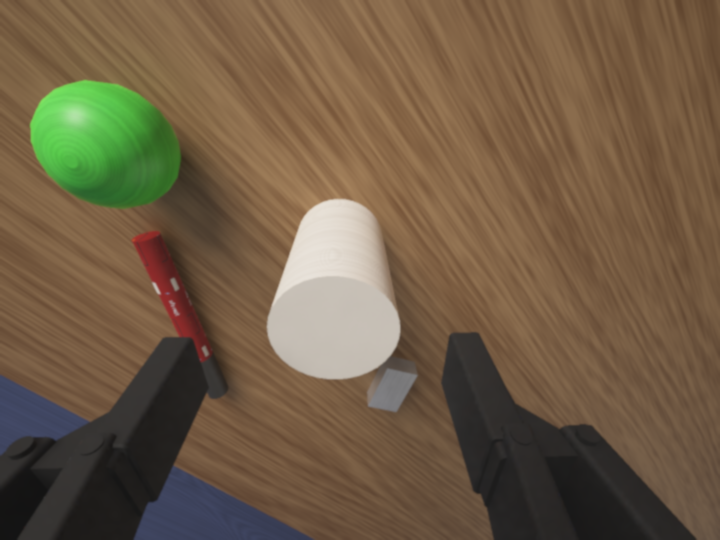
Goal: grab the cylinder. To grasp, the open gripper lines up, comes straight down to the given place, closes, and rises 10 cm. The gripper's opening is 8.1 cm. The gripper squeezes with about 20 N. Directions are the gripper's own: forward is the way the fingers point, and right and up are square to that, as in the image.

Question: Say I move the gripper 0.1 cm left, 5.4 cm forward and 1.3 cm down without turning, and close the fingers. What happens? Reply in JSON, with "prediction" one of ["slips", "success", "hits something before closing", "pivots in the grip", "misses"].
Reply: {"prediction": "success"}

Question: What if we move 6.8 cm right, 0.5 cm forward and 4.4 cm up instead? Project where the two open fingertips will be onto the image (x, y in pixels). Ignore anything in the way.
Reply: [415, 232] and [693, 229]

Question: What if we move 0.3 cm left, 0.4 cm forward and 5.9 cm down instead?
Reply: [230, 457] and [417, 453]

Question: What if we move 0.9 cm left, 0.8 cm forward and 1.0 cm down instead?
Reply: [192, 366] and [412, 362]

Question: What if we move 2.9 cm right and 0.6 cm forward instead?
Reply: [293, 349] and [522, 345]
